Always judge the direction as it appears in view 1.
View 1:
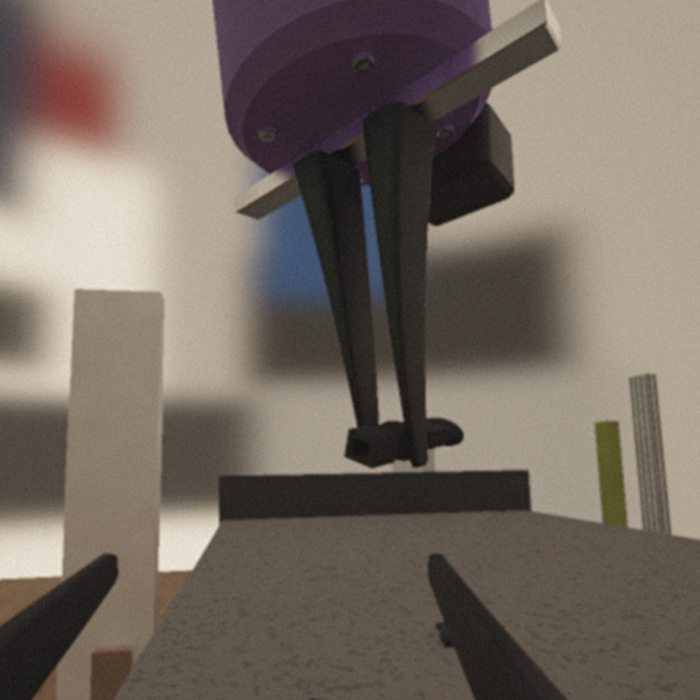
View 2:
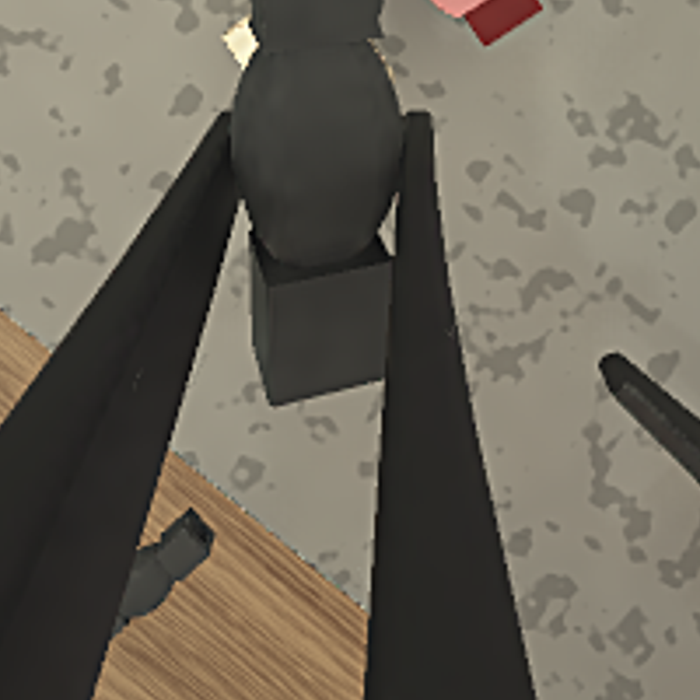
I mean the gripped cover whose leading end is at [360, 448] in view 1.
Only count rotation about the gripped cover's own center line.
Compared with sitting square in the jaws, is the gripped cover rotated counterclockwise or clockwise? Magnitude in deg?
clockwise, 20°
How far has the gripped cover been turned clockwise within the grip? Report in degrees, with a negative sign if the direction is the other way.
+20
